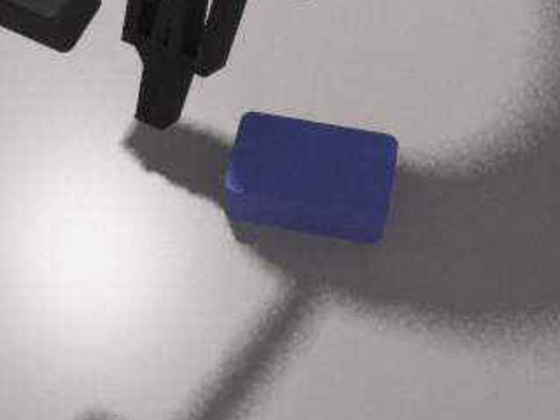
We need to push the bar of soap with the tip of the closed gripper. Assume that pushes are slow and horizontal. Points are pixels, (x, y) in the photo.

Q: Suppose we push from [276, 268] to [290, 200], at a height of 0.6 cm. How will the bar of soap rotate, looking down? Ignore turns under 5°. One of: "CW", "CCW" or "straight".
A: CW
